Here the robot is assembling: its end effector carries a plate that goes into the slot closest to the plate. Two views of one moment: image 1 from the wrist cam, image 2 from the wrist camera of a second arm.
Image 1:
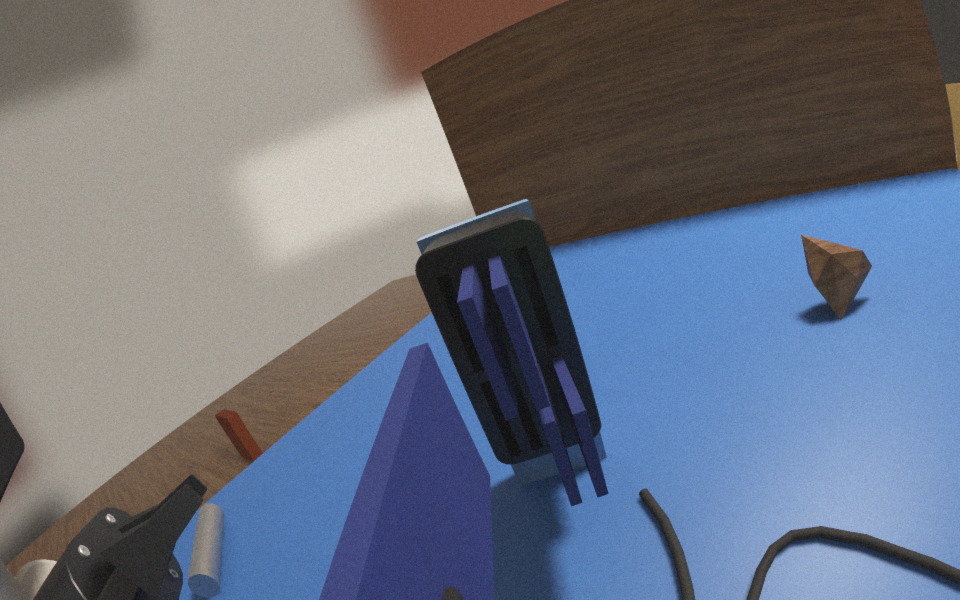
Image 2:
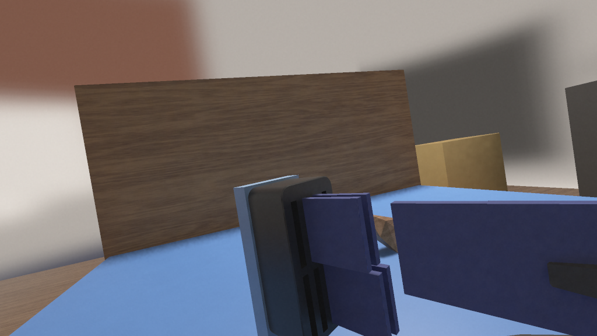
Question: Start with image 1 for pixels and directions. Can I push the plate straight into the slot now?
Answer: Yes. It's lined up and straight, so guide it straight in.
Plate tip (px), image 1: (452, 418)
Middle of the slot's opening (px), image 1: (462, 325)
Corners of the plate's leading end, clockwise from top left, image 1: (409, 348), (427, 342), (490, 475), (474, 479)
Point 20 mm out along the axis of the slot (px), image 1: (460, 342)
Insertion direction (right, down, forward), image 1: [0.00, -0.29, 0.96]
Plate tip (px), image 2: (399, 247)
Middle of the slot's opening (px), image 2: (298, 234)
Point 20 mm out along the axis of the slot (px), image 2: (319, 236)
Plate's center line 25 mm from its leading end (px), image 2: (449, 253)
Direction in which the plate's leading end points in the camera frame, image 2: [-0.73, 0.10, 0.68]
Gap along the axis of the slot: 77.7 mm
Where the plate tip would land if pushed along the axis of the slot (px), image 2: (298, 234)
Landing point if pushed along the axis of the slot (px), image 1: (462, 325)
